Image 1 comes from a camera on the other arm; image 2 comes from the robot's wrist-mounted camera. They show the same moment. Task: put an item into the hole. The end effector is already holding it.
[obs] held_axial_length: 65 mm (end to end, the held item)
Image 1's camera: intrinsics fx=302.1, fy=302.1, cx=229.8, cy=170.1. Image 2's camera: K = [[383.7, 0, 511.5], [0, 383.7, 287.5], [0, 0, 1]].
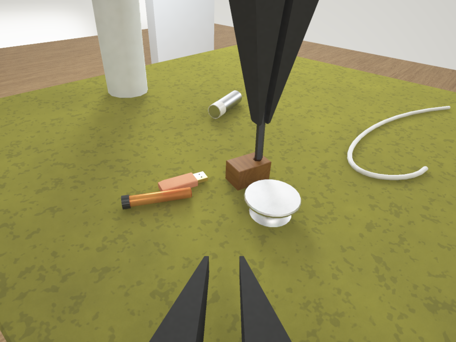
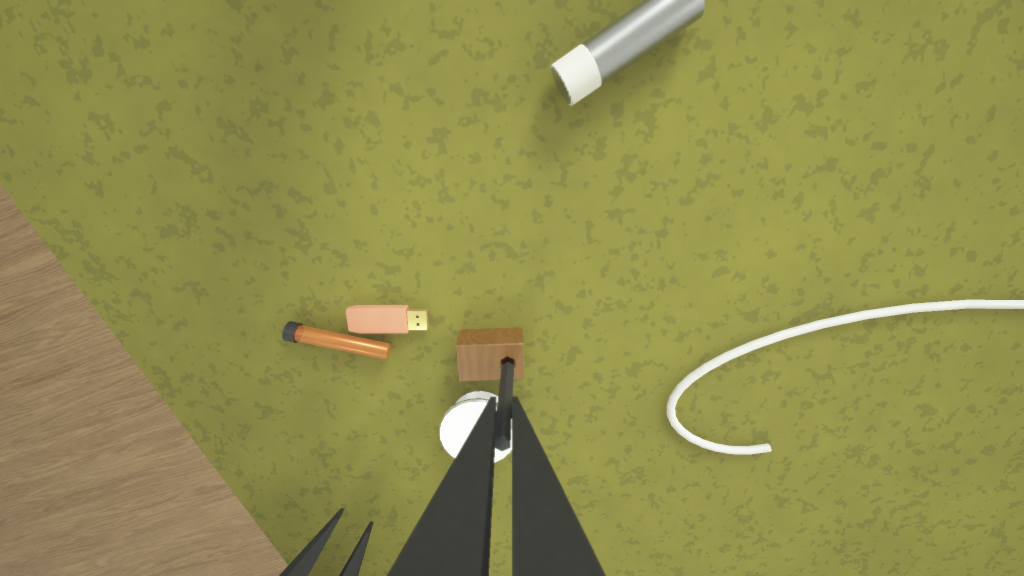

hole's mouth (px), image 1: x=257, y=158
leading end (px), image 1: x=258, y=158
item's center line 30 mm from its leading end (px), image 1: x=260, y=131
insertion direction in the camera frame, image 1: [-0.04, 0.82, 0.57]
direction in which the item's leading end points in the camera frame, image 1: [-0.01, 0.82, 0.57]
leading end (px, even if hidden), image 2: x=507, y=367
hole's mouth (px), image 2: x=507, y=363
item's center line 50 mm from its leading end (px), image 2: x=503, y=421
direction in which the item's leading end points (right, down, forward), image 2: [0.03, -0.30, 0.95]
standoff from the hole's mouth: 1.7 mm
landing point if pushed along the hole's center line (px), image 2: x=507, y=366
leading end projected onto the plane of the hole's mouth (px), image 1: x=258, y=159
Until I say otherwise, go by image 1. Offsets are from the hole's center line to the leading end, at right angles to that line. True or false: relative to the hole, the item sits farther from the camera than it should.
False
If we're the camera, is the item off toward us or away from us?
toward us
